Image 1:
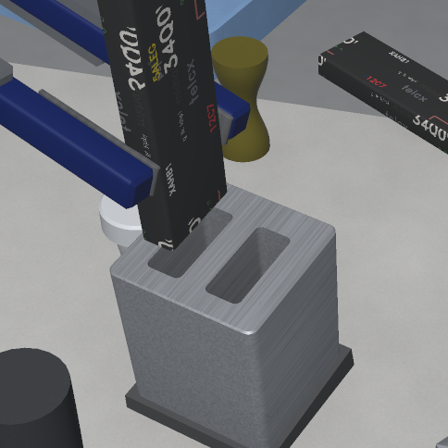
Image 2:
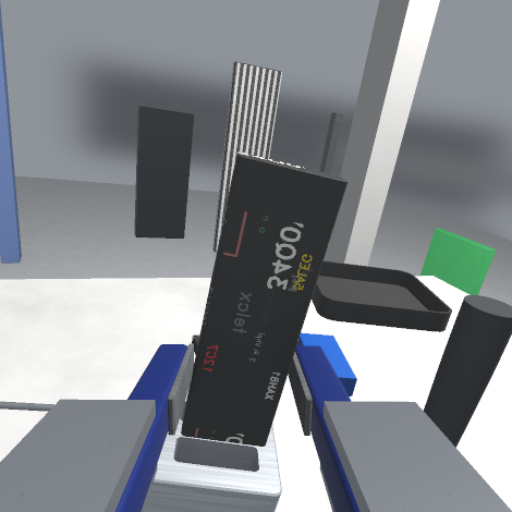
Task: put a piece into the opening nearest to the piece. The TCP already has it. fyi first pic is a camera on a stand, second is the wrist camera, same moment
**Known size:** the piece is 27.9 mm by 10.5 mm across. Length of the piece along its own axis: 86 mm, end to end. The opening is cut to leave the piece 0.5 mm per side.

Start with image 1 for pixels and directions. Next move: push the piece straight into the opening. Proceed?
Yes. It's lined up and straight, so slide it straight in.
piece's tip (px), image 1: (186, 214)
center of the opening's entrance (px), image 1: (190, 239)
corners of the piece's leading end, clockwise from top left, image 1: (198, 178), (229, 190), (172, 252), (141, 239)
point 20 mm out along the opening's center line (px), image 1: (182, 189)
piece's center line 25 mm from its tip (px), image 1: (175, 147)
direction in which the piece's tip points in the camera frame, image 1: [-0.02, 0.64, 0.77]
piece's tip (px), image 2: (224, 430)
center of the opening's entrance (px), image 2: (217, 453)
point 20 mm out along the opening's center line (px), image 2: (229, 407)
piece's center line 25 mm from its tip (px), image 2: (240, 368)
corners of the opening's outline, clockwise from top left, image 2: (176, 436), (257, 447), (259, 472), (172, 461)
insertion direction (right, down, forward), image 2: [-0.23, 0.89, 0.39]
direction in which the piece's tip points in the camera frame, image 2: [-0.23, 0.89, 0.39]
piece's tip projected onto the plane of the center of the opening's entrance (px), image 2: (217, 454)
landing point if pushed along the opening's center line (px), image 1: (190, 240)
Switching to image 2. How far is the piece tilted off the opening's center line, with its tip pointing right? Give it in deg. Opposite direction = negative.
0
